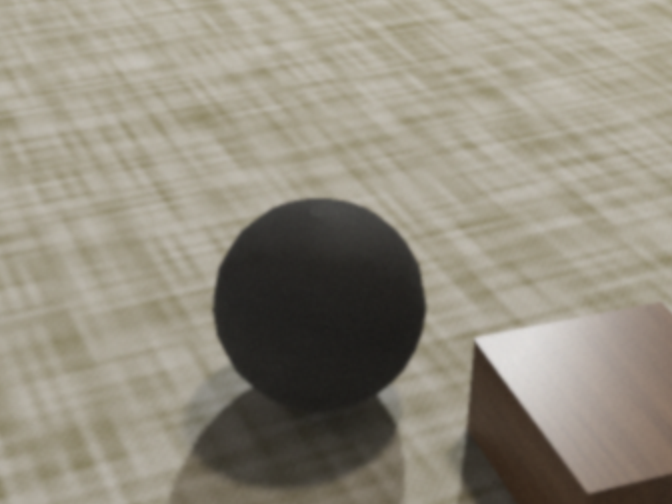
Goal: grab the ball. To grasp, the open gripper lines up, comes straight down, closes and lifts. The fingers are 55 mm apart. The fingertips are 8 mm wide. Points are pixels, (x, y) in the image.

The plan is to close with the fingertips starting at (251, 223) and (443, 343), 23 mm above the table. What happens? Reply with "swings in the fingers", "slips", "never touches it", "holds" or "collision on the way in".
holds
